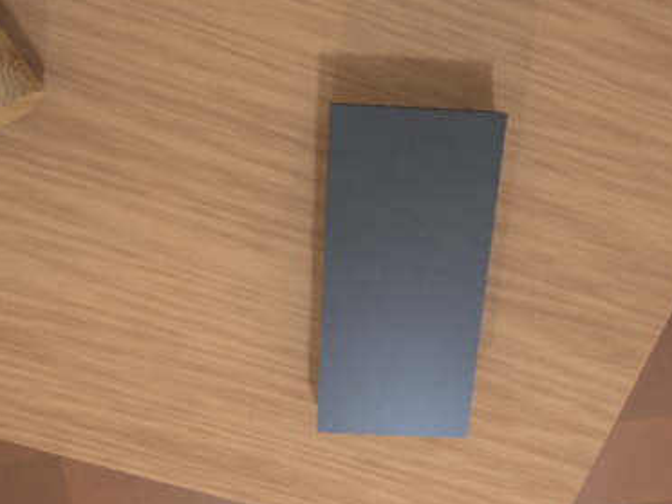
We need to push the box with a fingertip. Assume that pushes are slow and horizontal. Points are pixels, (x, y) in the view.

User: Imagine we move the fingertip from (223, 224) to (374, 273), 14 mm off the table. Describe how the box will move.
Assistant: It slides along with almost no turn.
